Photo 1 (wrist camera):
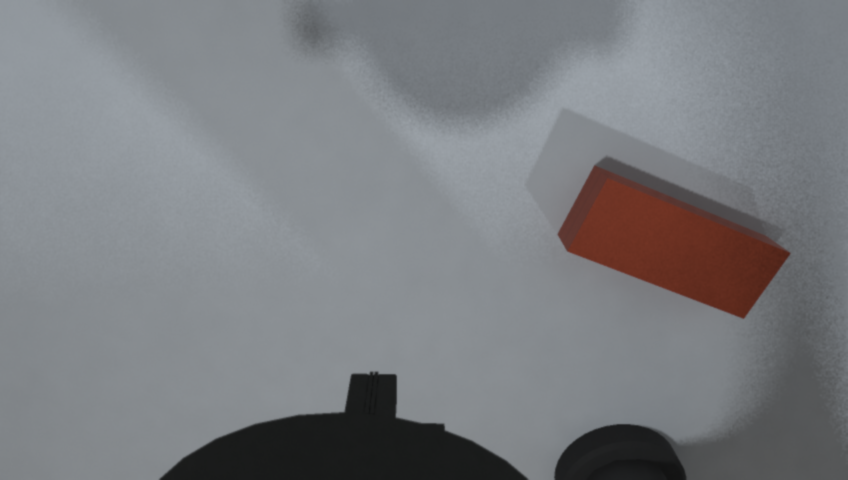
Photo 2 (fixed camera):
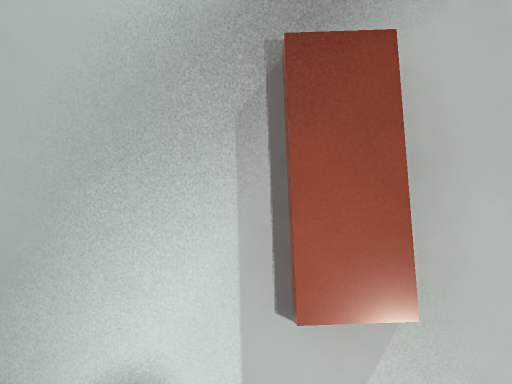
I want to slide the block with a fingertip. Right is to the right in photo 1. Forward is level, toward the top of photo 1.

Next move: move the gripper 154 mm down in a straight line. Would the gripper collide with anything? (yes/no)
no
